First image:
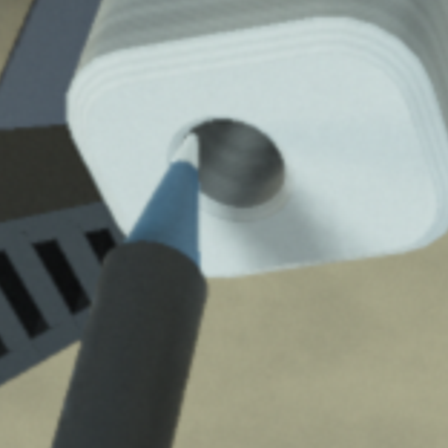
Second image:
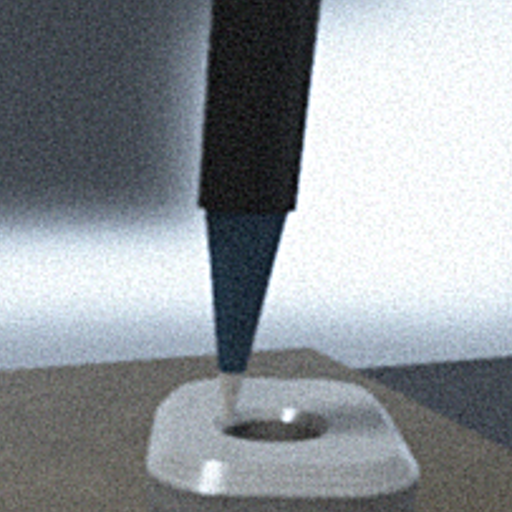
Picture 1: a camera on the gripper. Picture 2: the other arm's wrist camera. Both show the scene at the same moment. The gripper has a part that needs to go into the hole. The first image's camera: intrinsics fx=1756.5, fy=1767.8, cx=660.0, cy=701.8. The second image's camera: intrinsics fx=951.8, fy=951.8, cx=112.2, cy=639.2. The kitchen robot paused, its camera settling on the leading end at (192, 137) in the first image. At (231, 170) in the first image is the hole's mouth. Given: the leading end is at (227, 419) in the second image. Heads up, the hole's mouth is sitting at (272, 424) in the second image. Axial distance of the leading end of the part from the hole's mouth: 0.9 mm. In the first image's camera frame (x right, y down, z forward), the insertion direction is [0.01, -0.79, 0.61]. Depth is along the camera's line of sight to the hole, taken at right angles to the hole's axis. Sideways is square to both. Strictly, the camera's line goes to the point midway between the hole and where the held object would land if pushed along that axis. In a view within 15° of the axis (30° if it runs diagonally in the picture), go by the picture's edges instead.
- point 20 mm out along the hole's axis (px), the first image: (189, 328)
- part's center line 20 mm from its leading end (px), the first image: (149, 306)
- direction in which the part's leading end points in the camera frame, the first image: [0.01, -0.82, 0.57]
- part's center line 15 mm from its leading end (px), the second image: (244, 238)
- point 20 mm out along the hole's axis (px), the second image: (289, 180)
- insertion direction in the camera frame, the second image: [0.01, 0.87, 0.49]
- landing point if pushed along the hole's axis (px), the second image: (226, 429)
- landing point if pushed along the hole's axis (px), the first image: (194, 131)
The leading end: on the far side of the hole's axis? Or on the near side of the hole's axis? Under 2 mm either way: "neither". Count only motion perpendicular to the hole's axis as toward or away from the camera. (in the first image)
near side
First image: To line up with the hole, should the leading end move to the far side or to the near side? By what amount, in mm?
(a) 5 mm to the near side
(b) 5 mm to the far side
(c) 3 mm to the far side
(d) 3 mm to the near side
c
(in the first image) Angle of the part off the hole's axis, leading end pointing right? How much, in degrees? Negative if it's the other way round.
-1
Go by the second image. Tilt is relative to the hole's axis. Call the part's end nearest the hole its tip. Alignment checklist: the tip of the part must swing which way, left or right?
right
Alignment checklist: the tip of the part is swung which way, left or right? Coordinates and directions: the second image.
left
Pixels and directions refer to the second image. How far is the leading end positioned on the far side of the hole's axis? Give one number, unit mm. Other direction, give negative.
-2
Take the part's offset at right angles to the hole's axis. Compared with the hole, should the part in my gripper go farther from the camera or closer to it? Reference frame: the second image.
It should go farther from the camera.
